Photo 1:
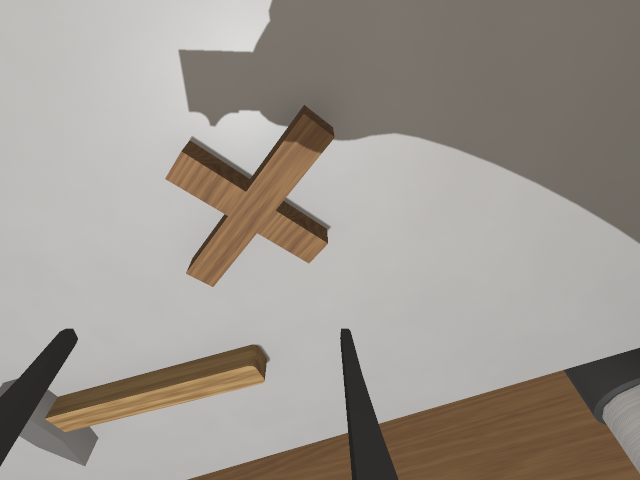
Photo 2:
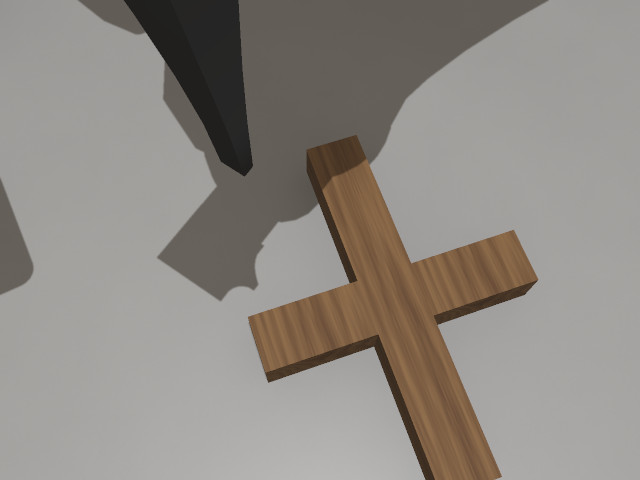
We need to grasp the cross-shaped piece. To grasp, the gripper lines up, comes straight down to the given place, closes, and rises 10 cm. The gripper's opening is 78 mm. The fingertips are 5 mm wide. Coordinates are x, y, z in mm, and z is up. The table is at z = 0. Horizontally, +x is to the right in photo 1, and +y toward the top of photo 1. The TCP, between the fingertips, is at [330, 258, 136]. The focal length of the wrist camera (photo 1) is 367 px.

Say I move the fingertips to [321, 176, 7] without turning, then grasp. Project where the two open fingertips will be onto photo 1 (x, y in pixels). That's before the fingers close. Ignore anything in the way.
[201, 270] and [311, 270]

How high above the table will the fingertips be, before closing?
7 mm

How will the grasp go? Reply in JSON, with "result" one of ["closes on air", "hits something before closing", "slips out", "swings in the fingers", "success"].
{"result": "hits something before closing"}

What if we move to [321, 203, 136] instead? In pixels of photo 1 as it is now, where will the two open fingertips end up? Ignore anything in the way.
[106, 431] and [313, 429]

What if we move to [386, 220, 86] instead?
[283, 302] and [447, 302]

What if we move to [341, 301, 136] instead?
[52, 202] and [393, 206]

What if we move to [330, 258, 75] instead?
[149, 222] and [330, 224]

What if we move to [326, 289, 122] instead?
[43, 216] and [325, 219]

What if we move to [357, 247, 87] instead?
[211, 259] and [395, 260]

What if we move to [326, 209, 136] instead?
[114, 422] and [325, 420]
